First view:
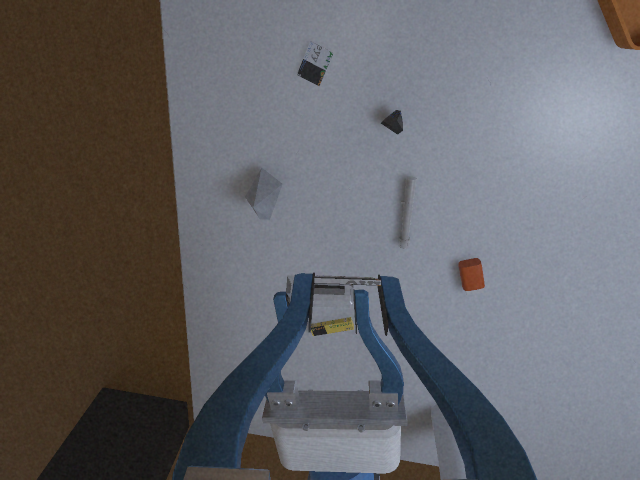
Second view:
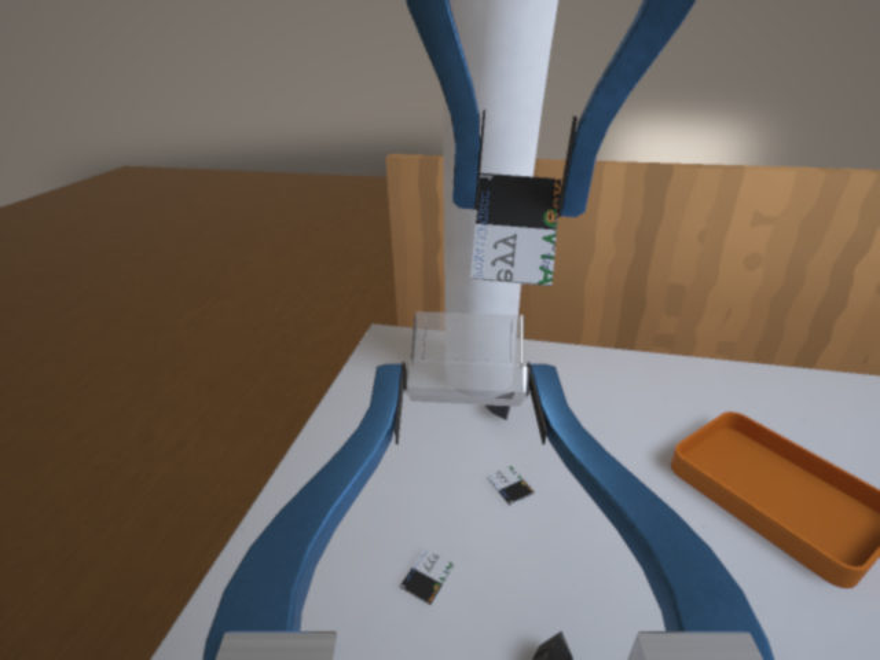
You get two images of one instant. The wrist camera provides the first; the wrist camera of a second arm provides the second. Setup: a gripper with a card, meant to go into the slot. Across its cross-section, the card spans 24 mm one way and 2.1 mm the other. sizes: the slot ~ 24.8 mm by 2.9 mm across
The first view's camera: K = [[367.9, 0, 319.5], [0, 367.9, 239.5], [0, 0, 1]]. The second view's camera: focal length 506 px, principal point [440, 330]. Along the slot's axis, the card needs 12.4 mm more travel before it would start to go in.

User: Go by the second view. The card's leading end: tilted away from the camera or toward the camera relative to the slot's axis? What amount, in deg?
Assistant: away, 17°
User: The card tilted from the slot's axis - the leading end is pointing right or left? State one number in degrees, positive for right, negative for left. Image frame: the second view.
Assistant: -4
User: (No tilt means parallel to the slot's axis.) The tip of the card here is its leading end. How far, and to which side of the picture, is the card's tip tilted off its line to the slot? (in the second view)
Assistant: 4° to the left
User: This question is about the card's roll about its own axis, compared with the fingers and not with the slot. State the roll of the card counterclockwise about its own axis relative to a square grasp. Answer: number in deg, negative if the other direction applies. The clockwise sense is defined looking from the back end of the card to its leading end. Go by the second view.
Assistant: 0
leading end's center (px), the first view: [343, 278]
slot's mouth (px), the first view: [318, 285]
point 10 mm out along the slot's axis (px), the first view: [316, 279]
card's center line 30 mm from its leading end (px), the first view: [347, 281]
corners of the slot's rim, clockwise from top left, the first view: [292, 281], [344, 282], [344, 288], [292, 287]
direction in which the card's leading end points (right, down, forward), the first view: [0.02, 0.07, 1.00]
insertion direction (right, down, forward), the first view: [0.07, 0.37, 0.93]
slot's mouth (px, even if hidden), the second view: [468, 319]
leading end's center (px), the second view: [510, 282]
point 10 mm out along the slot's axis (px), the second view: [469, 287]
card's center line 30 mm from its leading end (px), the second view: [519, 183]
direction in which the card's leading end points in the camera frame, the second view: [-0.10, 0.99, -0.04]
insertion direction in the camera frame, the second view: [-0.06, 0.94, -0.34]
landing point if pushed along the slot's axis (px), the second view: [510, 320]
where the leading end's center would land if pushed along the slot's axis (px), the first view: [343, 285]
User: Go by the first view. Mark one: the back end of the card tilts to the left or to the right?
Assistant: right
